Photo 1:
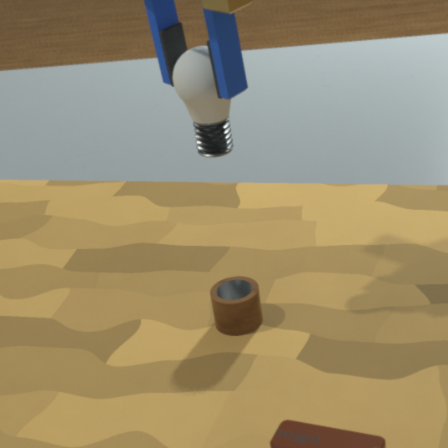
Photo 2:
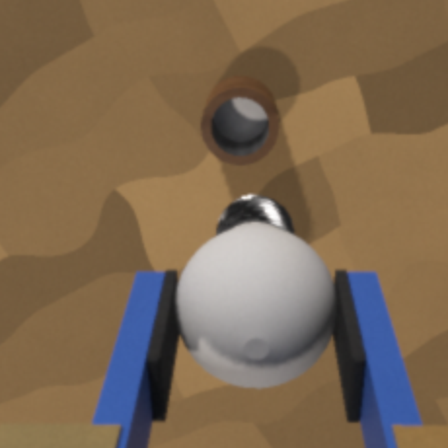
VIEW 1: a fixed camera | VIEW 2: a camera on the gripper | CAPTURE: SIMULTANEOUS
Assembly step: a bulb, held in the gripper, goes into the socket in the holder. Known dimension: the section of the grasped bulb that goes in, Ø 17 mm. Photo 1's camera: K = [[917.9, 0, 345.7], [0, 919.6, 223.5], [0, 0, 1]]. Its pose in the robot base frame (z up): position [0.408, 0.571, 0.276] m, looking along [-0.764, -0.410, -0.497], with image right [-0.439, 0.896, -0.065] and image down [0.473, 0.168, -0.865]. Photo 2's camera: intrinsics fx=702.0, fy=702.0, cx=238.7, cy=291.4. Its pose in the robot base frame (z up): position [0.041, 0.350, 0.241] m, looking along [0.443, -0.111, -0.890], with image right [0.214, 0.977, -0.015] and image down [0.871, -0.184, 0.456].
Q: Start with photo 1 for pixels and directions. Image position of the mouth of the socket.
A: (234, 289)
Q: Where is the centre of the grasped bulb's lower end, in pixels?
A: (215, 150)
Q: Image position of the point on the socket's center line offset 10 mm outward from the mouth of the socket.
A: (231, 273)
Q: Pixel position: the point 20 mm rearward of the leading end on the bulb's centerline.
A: (209, 109)
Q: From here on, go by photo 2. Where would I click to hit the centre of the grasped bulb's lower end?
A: (254, 230)
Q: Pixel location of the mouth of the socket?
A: (240, 127)
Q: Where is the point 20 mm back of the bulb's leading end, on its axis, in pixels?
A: (255, 269)
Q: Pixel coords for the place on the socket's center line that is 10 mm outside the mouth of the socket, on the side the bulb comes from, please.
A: (239, 135)
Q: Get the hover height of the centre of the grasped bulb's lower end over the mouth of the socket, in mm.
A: 80
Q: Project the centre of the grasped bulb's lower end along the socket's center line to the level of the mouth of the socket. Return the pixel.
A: (253, 134)
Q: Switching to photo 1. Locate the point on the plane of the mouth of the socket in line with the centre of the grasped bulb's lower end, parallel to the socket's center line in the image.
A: (237, 294)
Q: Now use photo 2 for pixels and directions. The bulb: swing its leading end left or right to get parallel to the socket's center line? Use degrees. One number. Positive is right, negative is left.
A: 0.0
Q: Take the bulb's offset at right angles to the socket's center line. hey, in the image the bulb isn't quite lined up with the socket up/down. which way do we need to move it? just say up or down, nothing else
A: up
